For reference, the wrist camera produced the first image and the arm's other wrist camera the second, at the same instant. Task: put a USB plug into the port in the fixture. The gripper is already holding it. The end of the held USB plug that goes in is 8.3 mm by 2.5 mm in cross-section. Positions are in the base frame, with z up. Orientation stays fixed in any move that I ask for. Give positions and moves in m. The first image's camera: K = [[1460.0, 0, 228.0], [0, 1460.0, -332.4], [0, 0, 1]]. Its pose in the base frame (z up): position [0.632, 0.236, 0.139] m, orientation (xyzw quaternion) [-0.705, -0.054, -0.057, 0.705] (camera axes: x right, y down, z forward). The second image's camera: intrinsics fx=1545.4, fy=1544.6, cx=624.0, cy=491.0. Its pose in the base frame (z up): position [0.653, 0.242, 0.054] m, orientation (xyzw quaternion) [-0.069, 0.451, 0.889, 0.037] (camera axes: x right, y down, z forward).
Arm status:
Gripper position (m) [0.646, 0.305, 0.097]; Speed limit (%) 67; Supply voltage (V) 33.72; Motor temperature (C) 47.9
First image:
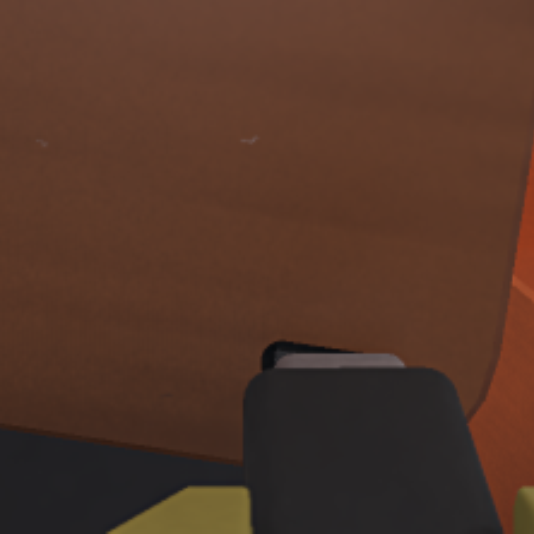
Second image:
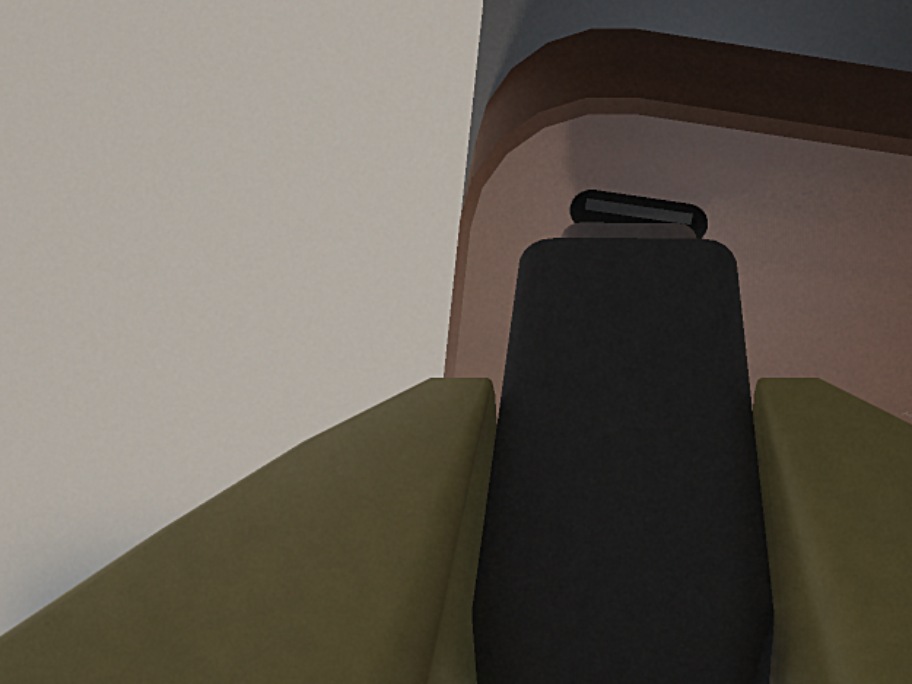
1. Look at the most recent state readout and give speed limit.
67%
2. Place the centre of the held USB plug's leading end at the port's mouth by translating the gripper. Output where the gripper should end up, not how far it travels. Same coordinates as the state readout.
[0.645, 0.307, 0.096]
